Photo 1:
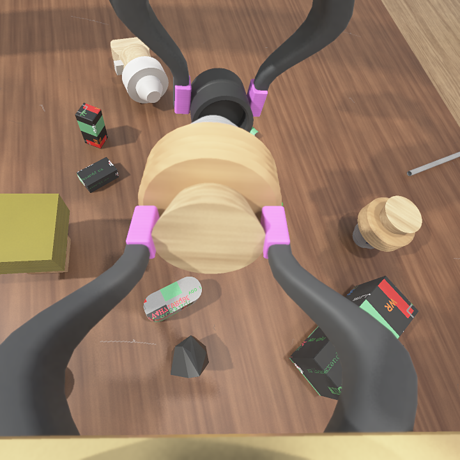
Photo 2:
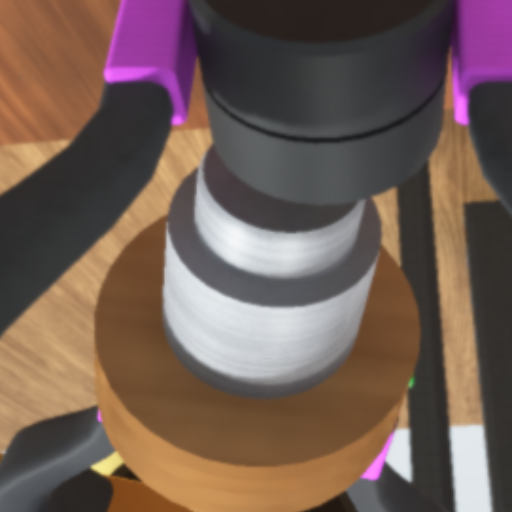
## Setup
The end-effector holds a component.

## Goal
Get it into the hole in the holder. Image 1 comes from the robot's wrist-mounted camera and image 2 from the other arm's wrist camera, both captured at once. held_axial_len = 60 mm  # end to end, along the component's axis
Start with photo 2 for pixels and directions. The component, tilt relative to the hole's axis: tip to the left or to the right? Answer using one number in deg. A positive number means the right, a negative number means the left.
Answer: +10

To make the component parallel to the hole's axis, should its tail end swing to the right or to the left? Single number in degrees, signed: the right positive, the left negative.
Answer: +10

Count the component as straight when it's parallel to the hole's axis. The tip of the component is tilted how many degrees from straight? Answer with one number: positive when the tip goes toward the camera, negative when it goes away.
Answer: -5°

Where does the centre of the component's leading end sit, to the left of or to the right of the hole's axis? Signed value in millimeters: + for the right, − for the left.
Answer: -6.0

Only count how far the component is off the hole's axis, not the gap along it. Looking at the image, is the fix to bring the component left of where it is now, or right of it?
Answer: The fix is to bring it right.

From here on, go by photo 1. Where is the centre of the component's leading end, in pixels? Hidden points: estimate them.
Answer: (213, 137)

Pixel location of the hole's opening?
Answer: (223, 124)

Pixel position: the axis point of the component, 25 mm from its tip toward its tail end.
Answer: (212, 173)

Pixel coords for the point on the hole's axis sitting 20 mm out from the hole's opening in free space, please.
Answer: (229, 153)

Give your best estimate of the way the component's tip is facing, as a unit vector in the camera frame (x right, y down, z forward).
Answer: [-0.01, -0.76, 0.65]

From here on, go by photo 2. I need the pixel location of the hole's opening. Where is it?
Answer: (326, 112)

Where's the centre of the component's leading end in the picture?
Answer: (284, 171)

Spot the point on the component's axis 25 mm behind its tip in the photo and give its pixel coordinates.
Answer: (265, 288)

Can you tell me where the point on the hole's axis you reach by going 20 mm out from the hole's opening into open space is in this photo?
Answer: (330, 210)

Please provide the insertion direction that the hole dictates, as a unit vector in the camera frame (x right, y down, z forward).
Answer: [0.01, -0.74, -0.67]

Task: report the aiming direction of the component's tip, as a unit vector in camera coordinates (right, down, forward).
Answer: [0.17, -0.79, -0.58]

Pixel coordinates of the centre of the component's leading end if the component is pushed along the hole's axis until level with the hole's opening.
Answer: (279, 116)

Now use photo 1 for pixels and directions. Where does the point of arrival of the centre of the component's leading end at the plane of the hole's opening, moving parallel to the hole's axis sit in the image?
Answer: (211, 123)

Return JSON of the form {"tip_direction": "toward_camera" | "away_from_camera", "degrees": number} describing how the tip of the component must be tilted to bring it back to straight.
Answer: {"tip_direction": "toward_camera", "degrees": 8}

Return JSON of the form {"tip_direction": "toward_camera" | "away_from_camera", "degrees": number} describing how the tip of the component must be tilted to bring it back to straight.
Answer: {"tip_direction": "toward_camera", "degrees": 8}

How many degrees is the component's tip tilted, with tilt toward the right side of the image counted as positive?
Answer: 7°

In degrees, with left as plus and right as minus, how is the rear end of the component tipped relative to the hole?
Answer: +7°
